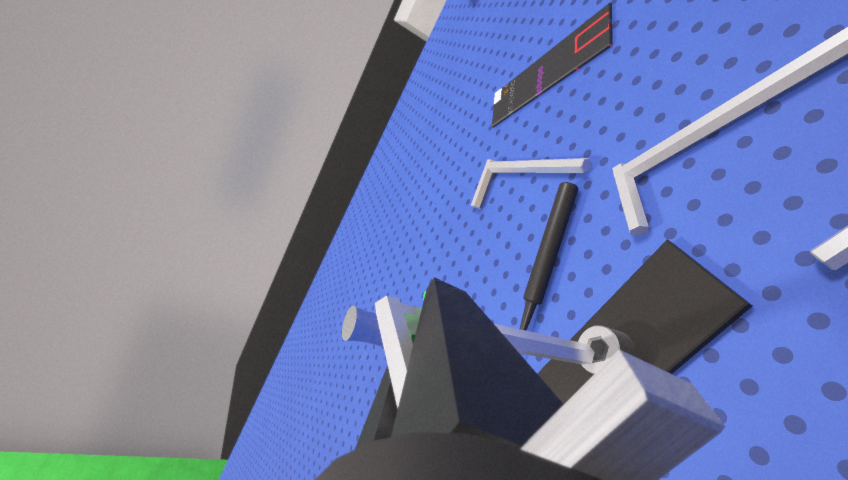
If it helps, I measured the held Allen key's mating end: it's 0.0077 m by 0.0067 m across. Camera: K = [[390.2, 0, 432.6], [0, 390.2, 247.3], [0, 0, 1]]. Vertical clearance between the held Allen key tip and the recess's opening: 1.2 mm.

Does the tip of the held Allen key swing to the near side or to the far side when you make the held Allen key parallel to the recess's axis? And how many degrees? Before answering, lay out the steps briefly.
Tip at (586, 354)
50 mm back along its center line: (480, 333)
If it were straight, that would be at (481, 327)
The difference has a component of 0.6 px to the near side
At about 2.05 px/mm, that's 0.6 / 2.05 = 0.3 mm
Its back end leans asin(0.3 / 50) = 0° that way
So: 0°
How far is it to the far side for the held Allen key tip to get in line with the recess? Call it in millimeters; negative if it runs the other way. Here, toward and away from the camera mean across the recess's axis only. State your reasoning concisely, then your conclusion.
Tip at (586, 354), recess at (596, 349)
Gap along the axis ≈ 1.2 mm
Pushed straight in, it lands at (588, 355)
Its miss has a component of 6.7 px to the far side
Scale that way ≈ 2.41 px/mm
Offset = 6.7 / 2.41 = 2.8 mm
So: -2.8
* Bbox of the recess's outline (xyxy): [587, 338, 606, 360]
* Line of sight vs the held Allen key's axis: 37°
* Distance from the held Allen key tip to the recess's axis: 3.9 mm
